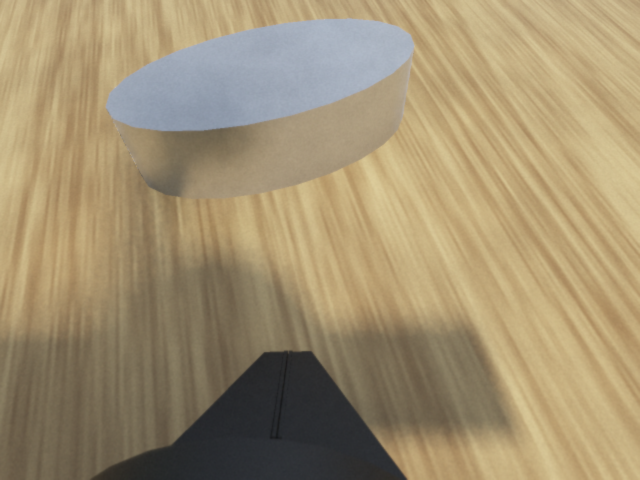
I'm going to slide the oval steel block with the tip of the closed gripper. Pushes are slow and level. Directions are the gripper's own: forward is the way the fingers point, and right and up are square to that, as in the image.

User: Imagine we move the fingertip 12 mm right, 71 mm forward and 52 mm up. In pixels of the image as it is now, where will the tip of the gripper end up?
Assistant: (328, 119)

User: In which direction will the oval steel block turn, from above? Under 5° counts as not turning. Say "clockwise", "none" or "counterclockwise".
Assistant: counterclockwise
